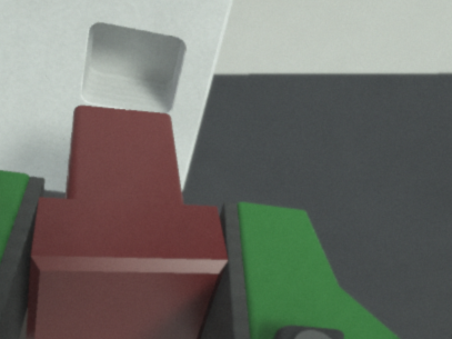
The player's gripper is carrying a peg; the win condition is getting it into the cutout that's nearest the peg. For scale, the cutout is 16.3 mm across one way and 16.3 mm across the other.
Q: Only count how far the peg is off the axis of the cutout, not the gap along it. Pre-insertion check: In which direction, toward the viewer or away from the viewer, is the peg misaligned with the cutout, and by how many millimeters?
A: Away from the viewer, 4.7 mm
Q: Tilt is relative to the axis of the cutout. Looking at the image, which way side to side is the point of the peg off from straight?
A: Left
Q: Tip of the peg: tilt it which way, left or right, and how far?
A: 6.4° to the right
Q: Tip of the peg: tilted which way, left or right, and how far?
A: 6.4° to the left
